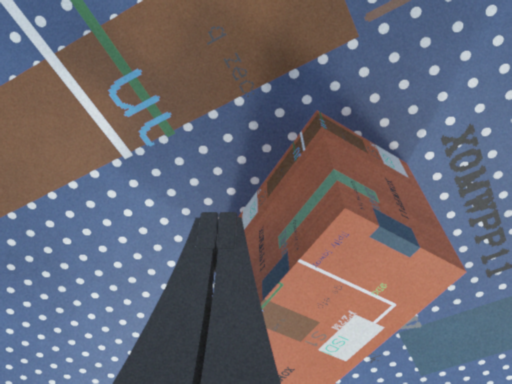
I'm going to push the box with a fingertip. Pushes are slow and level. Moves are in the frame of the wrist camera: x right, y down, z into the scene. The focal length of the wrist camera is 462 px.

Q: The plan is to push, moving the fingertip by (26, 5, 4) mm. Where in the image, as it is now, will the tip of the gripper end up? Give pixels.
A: (302, 240)

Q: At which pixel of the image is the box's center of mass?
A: (317, 252)

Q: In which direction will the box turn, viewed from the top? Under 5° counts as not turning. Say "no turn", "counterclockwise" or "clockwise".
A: clockwise

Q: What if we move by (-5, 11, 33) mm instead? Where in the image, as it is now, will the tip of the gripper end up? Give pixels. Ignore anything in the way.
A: (212, 247)

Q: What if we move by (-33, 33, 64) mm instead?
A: (155, 288)

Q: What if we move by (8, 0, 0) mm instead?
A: (247, 225)

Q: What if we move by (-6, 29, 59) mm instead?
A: (215, 282)

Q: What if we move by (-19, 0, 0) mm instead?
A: (156, 224)
